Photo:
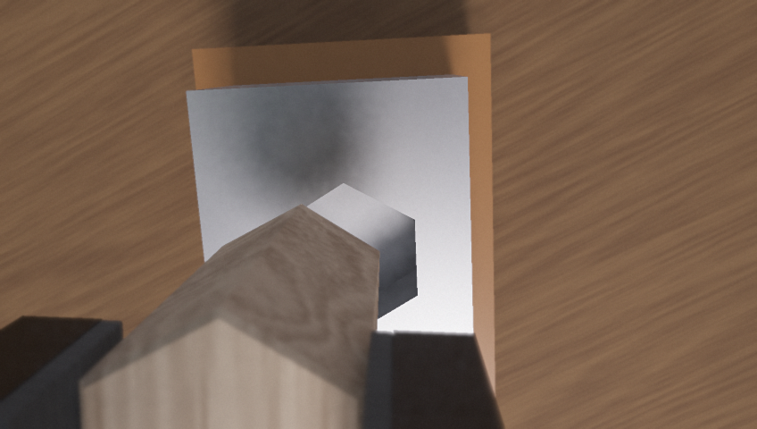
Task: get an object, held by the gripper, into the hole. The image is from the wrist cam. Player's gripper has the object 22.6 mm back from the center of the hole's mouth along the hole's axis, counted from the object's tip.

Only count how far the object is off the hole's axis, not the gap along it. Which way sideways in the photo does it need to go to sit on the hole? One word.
right
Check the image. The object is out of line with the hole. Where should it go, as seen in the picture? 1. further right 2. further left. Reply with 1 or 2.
1
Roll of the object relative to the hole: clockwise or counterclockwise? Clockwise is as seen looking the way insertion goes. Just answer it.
clockwise
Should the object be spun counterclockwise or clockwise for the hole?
Counterclockwise
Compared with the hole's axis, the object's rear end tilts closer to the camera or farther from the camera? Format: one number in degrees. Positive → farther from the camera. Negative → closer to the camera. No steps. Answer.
-1.4
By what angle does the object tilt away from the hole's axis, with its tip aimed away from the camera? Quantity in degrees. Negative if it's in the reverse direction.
1.4
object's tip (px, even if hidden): [301, 290]
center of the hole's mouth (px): [348, 260]
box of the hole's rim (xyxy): [278, 187, 417, 330]
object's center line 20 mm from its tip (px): [279, 339]
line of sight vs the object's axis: 19.6°
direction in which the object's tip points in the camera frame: [0.03, -0.19, 0.98]
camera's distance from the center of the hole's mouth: 12.6 cm
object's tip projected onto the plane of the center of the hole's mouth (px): [318, 251]
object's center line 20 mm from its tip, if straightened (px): [278, 343]
